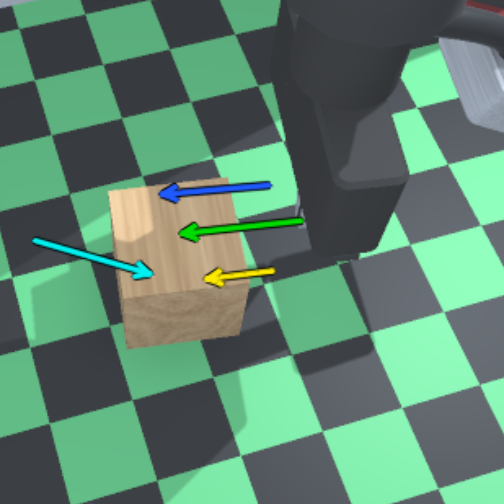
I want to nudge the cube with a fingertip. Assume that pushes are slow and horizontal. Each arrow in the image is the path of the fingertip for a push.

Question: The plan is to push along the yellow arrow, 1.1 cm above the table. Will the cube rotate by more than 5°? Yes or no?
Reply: No
